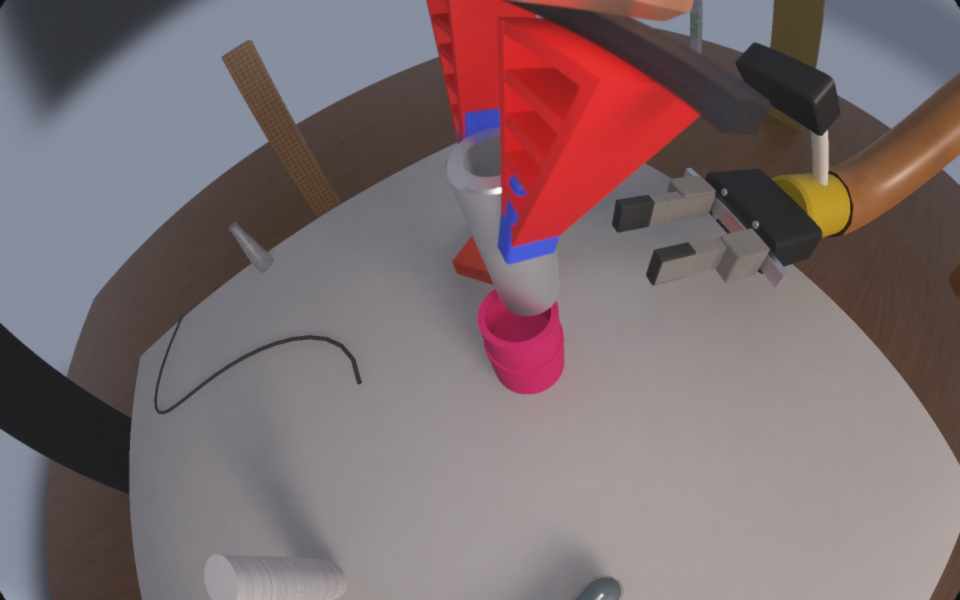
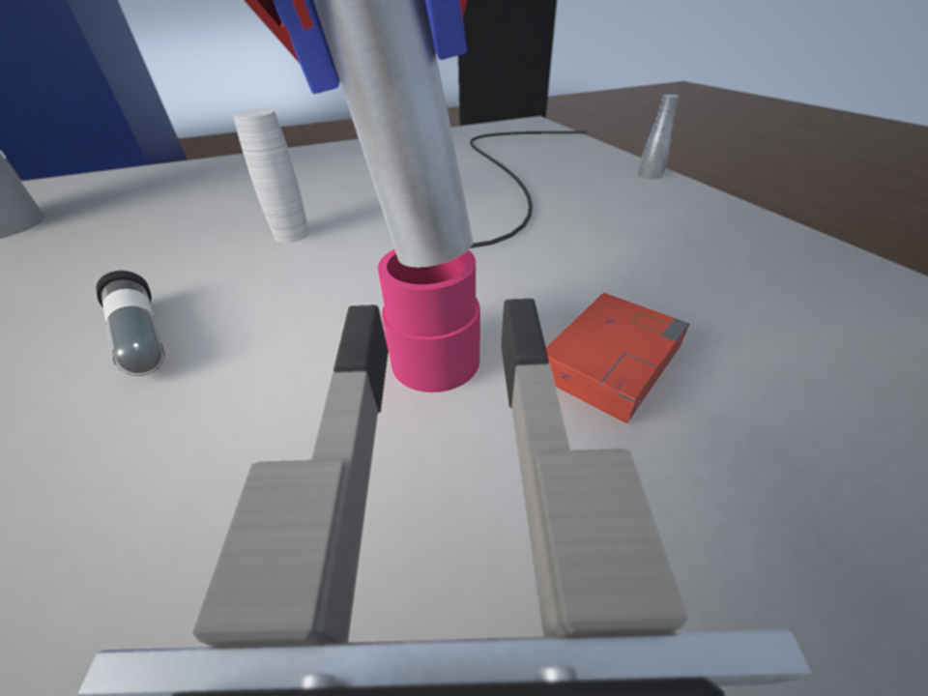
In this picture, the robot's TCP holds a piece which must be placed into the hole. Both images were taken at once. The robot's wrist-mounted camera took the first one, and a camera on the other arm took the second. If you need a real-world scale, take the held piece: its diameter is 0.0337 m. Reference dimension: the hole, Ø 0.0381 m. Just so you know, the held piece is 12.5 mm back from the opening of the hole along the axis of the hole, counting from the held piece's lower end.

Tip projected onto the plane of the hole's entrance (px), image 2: [437, 273]
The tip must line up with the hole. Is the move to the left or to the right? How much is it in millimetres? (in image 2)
Left, 4.3 mm
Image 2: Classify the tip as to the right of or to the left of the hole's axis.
Right
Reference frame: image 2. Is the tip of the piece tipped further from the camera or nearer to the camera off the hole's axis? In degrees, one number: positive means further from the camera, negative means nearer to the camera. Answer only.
-4
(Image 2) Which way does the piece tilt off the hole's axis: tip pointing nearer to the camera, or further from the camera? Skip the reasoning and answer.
Nearer
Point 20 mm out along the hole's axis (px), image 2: [423, 222]
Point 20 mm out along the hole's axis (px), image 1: [512, 291]
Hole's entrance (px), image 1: [517, 312]
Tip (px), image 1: [528, 287]
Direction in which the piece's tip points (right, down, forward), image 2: [0.21, 0.78, 0.59]
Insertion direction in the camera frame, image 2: [0.04, 0.76, 0.65]
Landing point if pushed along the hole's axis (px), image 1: [531, 301]
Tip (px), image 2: [435, 247]
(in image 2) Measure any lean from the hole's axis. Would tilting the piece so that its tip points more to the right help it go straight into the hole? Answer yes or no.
no
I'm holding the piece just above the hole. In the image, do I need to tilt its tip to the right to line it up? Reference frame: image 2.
No
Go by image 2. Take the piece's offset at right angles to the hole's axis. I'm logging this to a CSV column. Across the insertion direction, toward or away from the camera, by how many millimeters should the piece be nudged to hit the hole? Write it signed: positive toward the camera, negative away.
-10.0
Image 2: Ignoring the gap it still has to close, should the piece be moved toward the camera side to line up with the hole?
No
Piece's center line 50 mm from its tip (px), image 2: [402, 121]
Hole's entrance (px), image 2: [426, 263]
